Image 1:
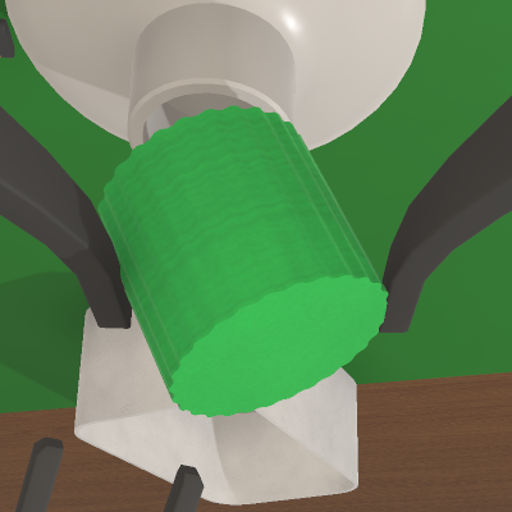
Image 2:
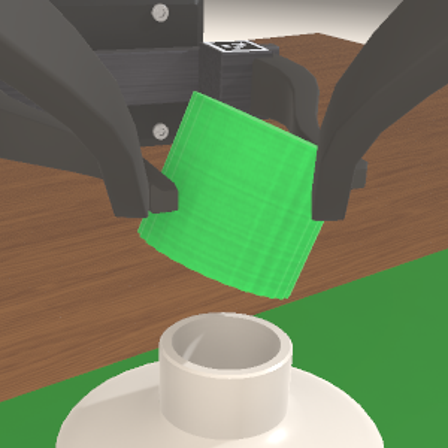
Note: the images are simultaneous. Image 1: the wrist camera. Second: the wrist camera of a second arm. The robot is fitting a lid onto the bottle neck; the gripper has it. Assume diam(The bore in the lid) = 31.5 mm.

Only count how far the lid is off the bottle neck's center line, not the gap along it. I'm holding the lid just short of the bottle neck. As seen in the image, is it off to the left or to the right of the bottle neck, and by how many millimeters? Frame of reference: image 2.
To the left, 3 mm
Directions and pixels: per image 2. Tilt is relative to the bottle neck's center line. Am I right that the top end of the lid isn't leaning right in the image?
No
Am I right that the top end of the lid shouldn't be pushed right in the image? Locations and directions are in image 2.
Yes
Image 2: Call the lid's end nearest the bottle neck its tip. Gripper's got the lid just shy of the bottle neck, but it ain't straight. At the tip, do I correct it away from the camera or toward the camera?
Away
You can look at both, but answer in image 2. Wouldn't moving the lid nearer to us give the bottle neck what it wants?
Yes
